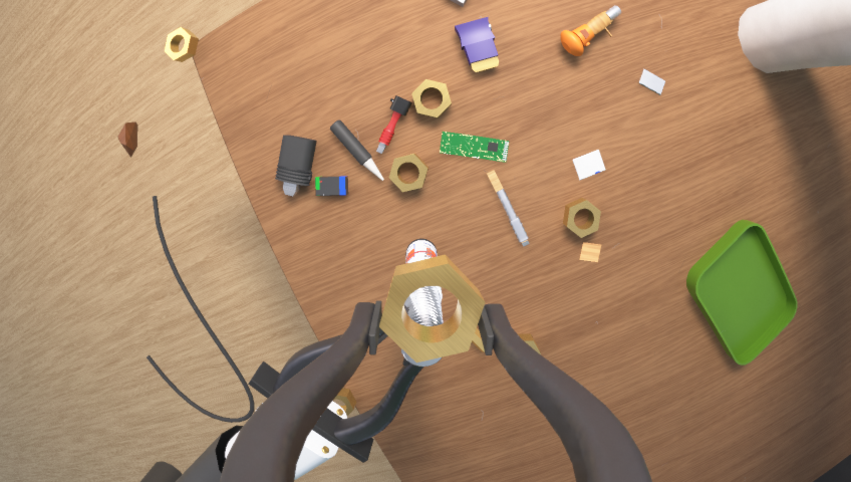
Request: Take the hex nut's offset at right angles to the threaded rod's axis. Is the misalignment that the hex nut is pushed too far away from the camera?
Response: No
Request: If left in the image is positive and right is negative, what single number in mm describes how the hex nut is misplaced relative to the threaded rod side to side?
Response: -4 mm
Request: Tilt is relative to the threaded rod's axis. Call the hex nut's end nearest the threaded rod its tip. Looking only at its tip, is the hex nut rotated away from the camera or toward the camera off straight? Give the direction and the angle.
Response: Away from the camera, 9°
